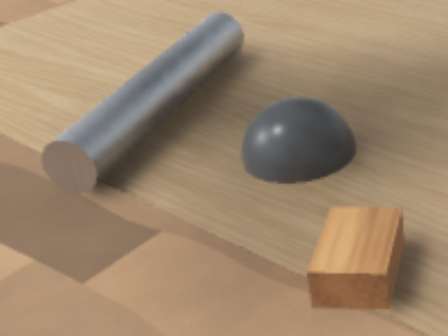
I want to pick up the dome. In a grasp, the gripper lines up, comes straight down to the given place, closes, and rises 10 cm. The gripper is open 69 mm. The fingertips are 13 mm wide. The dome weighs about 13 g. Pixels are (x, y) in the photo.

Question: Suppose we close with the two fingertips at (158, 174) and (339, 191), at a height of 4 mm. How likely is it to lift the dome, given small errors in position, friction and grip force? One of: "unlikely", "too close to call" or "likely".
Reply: unlikely
